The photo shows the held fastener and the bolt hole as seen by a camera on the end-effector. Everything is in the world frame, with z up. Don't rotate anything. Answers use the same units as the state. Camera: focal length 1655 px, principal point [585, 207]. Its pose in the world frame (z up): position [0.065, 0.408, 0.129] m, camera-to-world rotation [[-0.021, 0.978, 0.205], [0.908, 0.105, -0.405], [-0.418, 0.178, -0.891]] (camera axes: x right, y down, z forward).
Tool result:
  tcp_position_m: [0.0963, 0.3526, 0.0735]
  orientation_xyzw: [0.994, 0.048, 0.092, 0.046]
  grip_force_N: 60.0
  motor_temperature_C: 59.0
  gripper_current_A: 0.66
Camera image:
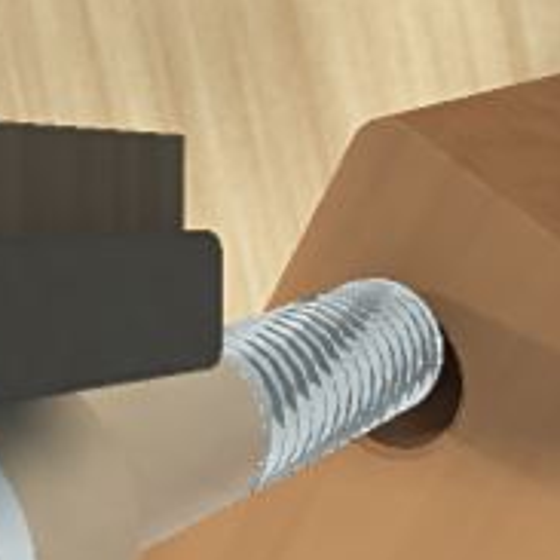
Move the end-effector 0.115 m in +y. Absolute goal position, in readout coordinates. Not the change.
[0.0963, 0.4676, 0.0735]
